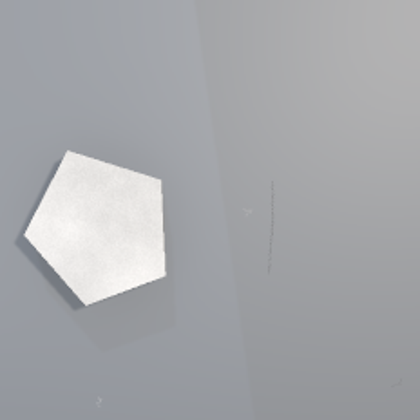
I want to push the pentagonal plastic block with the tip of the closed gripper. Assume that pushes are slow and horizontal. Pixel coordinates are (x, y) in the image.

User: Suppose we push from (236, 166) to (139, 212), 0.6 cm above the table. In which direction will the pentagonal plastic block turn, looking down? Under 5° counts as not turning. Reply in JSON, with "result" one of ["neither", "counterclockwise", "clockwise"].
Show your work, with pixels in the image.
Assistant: In the image, it goes mostly left.
The center of mass is at (102, 230).
The push's line passes through the center of mass.
Pushing left, through the center of mass, slides it with almost no turn.
Answer: {"result": "neither"}
